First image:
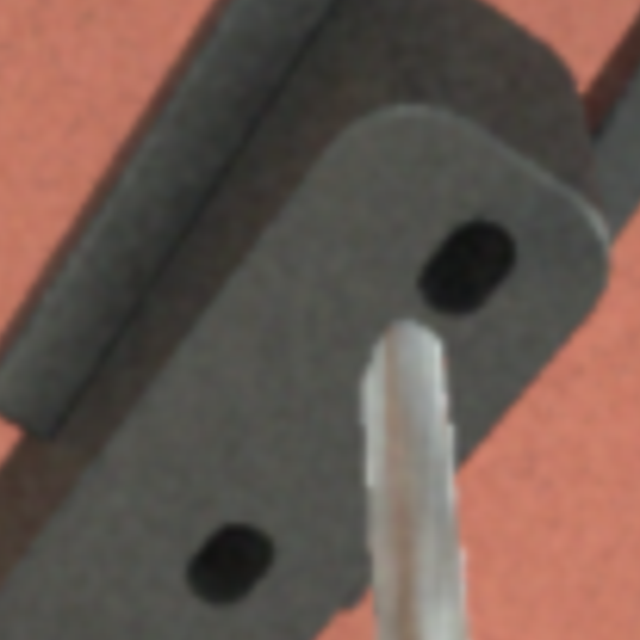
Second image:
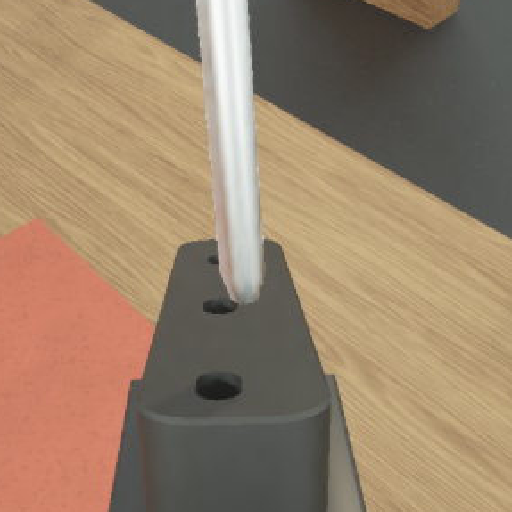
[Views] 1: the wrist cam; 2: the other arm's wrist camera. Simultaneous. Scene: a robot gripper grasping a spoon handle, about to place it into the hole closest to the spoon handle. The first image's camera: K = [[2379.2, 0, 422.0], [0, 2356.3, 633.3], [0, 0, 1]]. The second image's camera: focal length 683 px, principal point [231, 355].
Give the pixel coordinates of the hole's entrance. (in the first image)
[466, 269]

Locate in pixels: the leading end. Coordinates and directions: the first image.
[400, 346]

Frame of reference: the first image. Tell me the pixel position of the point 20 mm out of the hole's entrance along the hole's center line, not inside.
[477, 378]

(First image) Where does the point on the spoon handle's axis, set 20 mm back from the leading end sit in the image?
[410, 480]

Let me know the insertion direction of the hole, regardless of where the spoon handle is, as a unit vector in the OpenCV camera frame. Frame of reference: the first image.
[-0.03, -0.57, 0.82]

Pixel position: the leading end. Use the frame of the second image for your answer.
[244, 299]

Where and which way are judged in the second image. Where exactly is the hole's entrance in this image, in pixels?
[218, 385]

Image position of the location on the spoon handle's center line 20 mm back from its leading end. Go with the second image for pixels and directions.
[233, 159]

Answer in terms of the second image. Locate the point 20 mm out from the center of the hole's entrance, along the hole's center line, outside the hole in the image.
[213, 252]

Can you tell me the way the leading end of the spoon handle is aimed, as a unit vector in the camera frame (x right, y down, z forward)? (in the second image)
[0.08, 0.94, 0.34]

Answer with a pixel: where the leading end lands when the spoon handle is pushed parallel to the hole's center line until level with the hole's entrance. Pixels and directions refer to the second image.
[245, 372]

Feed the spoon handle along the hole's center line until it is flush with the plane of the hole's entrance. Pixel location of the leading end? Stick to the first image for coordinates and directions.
[398, 283]

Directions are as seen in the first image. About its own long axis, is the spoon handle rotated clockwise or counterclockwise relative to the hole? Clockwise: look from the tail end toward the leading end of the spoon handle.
counterclockwise

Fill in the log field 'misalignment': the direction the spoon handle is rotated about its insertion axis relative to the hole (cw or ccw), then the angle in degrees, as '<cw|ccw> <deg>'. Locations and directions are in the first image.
ccw 18

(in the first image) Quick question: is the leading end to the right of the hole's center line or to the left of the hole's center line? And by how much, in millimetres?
left, 6 mm

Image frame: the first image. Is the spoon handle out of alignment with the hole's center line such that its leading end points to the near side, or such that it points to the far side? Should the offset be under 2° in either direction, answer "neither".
near side

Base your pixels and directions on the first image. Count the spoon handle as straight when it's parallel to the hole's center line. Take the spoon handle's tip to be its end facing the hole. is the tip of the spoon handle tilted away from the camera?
no

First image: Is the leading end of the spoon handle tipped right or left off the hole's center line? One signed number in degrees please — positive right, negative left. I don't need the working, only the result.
-1

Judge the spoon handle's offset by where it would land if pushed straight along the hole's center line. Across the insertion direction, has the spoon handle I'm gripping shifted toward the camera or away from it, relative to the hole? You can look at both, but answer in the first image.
It has shifted away from the camera.

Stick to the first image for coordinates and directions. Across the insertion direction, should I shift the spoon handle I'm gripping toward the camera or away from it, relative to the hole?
I should shift it toward the camera.

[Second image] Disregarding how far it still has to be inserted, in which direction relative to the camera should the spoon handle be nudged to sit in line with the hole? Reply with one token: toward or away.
toward

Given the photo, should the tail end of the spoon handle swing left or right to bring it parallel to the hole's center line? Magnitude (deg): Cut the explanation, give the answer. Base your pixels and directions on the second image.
right, 3°
